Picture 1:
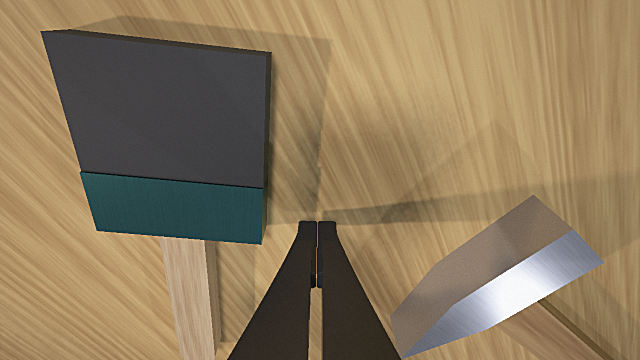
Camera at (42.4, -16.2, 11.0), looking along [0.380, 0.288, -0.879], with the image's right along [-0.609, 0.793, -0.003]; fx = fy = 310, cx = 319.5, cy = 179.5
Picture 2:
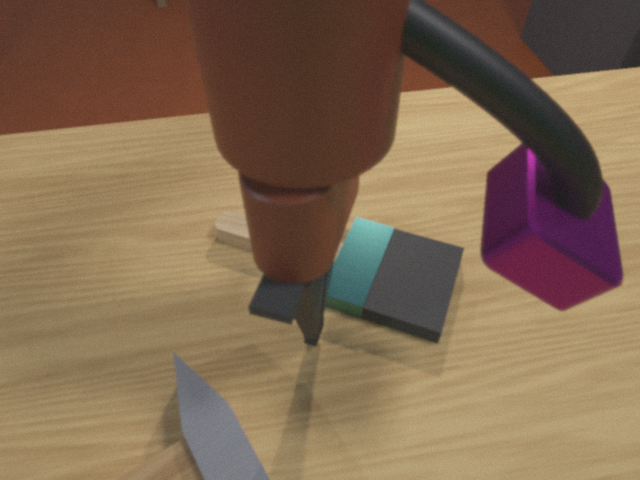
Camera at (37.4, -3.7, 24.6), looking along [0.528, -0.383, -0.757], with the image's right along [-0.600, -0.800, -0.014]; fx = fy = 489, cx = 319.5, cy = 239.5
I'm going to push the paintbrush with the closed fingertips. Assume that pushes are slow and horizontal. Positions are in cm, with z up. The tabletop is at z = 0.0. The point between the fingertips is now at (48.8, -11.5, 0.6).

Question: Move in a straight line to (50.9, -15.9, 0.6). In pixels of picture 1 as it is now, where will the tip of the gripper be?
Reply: (198, 207)

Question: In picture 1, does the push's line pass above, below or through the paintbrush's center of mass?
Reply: Through it

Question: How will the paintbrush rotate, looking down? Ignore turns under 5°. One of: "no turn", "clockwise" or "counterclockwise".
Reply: no turn

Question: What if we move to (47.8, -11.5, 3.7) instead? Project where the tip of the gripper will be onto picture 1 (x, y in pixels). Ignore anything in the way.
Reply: (335, 269)

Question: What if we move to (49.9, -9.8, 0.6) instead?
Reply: (333, 261)
